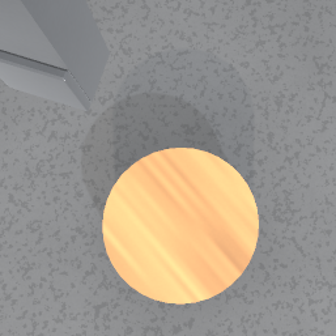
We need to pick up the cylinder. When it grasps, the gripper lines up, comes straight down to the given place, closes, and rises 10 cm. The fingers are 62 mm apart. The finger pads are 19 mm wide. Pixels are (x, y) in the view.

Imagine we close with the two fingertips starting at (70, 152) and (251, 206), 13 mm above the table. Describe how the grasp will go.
A finger hits the cylinder on the way in.
